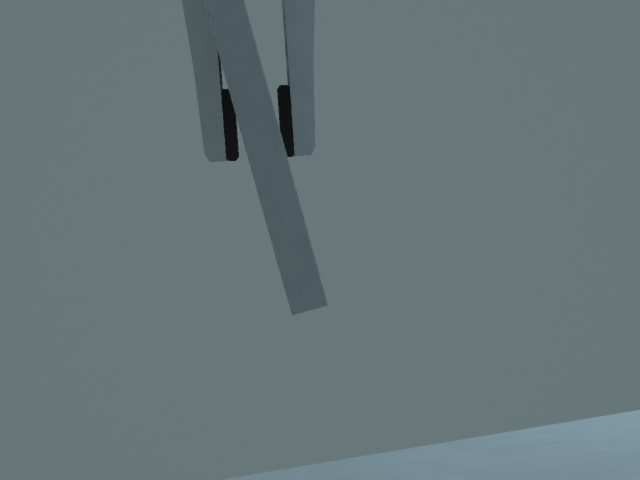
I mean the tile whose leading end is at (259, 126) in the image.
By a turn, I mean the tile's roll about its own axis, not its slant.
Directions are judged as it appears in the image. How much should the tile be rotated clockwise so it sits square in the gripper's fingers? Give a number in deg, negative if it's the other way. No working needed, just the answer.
11

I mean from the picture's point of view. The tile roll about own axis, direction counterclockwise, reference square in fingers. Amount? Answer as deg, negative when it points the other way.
11

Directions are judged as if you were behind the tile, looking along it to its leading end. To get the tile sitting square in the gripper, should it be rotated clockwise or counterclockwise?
counterclockwise

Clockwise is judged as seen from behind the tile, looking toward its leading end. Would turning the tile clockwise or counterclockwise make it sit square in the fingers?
counterclockwise
